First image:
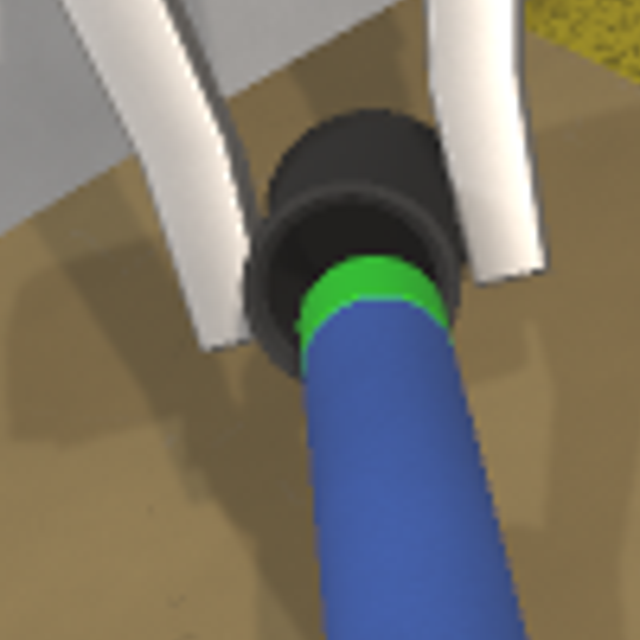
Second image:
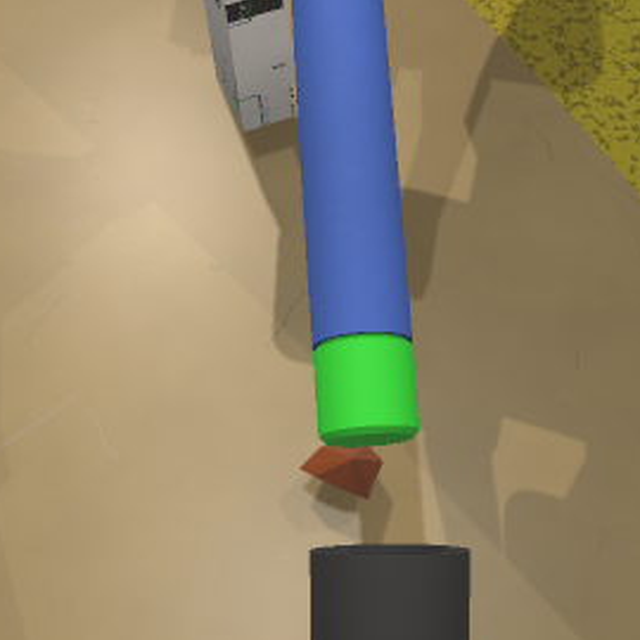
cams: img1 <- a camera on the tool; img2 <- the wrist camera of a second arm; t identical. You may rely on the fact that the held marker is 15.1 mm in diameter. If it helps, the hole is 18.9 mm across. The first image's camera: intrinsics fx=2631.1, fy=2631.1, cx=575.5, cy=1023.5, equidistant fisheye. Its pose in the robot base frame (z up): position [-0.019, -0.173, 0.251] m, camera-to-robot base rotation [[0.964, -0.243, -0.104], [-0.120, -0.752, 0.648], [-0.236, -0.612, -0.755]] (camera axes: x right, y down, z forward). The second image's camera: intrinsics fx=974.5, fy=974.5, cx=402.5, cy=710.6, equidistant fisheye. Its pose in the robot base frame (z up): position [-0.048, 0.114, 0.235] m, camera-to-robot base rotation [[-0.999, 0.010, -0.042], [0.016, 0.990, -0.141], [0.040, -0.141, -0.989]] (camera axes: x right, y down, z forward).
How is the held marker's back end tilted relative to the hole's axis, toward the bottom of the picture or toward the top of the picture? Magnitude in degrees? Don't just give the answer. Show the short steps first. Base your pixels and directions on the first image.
Leading end at (372, 323)
50 mm back along its center line: (401, 500)
If it were straight, that would be at (342, 452)
The difference has a component of 50.0 px toward the bottom of the picture
At about 11.23 px/mm, that's 50.0 / 11.23 = 4.5 mm
Its back end leans asin(4.5 / 50) = 5° that way, so its leading end points toward the top of the picture
Final answer: down, 5°
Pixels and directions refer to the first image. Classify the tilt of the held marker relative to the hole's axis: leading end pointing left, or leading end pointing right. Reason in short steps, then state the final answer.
Leading end at (372, 323)
50 mm back along its center line: (401, 500)
If it were straight, that would be at (342, 452)
The difference has a component of 57.5 px right
At about 11.74 px/mm, that's 57.5 / 11.74 = 4.9 mm
Its back end leans asin(4.9 / 50) = 6° that way, so its leading end points left
Final answer: left
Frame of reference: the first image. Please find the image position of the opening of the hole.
(350, 289)
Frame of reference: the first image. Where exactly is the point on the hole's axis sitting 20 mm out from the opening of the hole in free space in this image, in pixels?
(339, 330)
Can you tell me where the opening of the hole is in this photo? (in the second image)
(389, 549)
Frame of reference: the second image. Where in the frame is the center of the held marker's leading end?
(369, 440)
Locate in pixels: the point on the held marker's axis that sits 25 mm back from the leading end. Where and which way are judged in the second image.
(357, 281)
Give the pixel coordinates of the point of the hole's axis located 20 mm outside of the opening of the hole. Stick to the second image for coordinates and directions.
(389, 415)
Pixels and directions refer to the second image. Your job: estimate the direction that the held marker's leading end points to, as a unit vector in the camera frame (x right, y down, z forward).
[0.08, 0.99, 0.13]
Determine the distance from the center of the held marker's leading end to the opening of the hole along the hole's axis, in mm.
16.3 mm
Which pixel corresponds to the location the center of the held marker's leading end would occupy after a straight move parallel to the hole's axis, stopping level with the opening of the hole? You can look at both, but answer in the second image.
(370, 548)
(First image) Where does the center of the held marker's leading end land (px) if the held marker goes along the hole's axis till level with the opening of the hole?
(379, 290)
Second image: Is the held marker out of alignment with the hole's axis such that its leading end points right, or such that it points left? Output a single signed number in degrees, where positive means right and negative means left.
4
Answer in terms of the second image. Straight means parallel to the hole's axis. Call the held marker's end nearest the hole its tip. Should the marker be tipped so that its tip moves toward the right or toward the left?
Its tip should move toward the left.
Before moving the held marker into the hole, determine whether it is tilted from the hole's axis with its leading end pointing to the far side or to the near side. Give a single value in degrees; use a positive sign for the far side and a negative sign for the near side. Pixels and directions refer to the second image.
-6
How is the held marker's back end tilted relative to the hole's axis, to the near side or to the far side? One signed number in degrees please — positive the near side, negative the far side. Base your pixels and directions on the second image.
-6
